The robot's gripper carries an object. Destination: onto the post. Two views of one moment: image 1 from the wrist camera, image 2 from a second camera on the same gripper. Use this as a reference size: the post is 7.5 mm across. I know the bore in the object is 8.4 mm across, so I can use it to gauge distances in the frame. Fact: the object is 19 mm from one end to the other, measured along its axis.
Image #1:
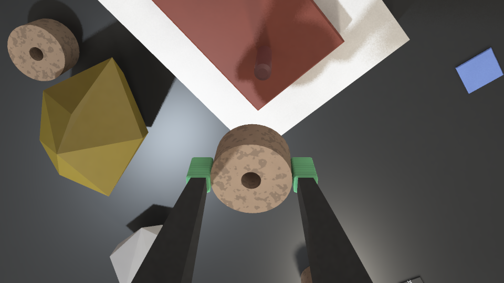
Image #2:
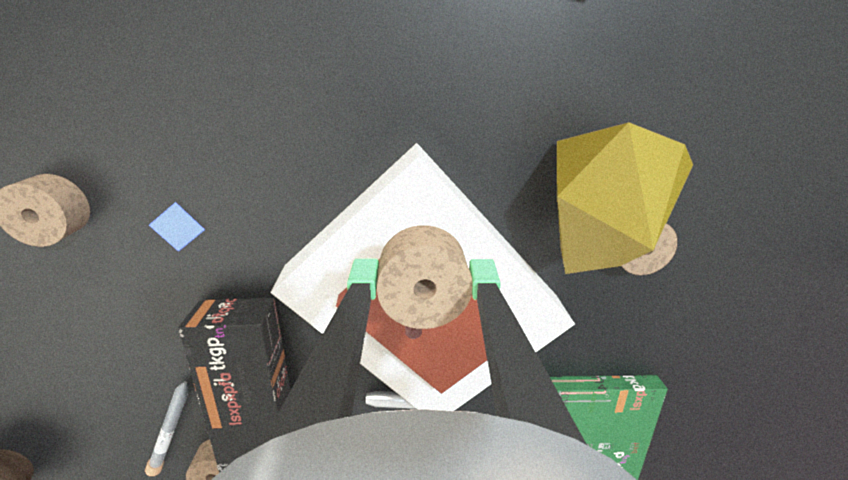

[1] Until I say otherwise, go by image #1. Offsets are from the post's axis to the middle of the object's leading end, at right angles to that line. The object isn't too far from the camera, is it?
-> Yes, it is.
